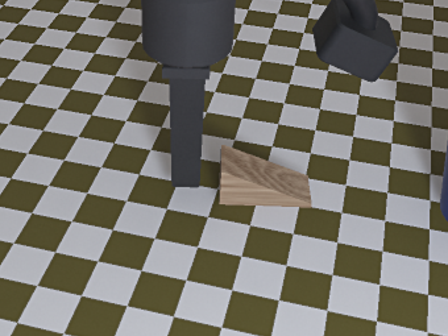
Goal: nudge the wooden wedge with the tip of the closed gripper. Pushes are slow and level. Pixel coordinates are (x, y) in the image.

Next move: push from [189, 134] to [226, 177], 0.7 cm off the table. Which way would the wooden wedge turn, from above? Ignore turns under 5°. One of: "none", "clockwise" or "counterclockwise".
counterclockwise
